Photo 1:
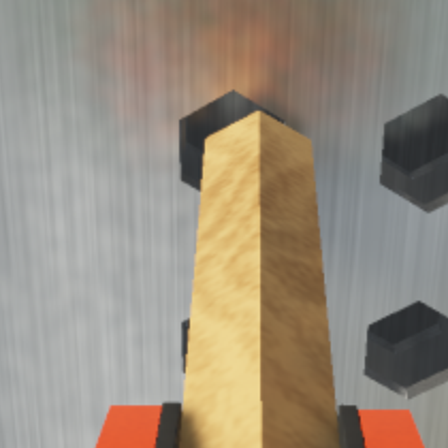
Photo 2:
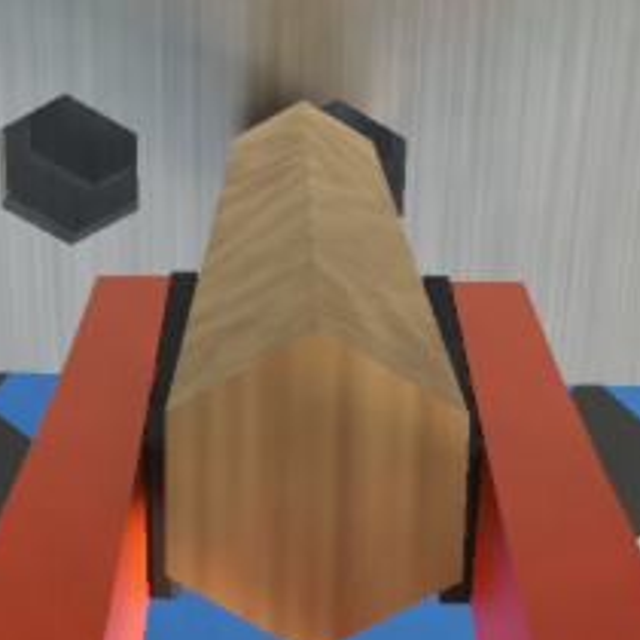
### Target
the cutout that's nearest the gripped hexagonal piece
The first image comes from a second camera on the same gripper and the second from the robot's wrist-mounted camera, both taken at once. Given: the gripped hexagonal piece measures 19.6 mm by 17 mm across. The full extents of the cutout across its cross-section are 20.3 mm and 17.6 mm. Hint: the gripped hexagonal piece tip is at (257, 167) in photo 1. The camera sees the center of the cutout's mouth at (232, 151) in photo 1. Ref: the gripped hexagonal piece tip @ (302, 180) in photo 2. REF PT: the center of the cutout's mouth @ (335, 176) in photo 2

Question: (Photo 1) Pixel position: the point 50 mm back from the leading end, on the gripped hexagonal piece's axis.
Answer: (258, 345)
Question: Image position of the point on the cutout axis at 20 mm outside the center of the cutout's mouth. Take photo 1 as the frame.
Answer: (230, 188)
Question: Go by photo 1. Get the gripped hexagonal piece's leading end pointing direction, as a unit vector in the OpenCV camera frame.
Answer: [0.01, -0.63, 0.78]
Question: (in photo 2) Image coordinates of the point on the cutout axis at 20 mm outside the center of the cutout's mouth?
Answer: (338, 234)
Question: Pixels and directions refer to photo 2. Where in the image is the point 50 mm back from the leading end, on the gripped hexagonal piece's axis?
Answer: (306, 274)
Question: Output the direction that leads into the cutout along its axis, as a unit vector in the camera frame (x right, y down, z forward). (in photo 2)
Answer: [0.01, -0.39, 0.92]
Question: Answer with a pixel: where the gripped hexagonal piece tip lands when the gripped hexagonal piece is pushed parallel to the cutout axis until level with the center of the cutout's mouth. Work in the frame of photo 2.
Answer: (302, 166)
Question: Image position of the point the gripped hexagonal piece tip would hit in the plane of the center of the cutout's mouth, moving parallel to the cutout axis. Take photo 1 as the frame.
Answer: (257, 158)
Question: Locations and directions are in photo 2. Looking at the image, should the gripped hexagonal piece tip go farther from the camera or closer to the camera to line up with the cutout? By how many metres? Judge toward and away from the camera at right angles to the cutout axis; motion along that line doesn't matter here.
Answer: farther, 0.0014 m
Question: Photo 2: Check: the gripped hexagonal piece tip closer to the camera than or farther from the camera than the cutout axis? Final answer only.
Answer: closer
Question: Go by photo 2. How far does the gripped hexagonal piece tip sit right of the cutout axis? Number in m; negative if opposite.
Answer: -0.0042
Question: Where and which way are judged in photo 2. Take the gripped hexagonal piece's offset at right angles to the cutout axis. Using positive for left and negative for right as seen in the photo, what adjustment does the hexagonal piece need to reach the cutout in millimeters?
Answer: -4.2 mm
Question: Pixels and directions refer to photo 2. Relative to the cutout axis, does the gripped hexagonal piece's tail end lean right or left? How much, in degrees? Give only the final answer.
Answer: right, 1°
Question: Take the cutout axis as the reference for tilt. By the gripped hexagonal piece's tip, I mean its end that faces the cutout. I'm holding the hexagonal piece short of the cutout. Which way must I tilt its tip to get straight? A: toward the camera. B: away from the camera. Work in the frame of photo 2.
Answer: A
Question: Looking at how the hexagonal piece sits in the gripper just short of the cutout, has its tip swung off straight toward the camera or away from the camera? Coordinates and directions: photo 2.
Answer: Its tip has swung 10° away from the camera.
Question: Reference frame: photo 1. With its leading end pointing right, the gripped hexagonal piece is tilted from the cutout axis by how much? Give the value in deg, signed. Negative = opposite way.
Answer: 0
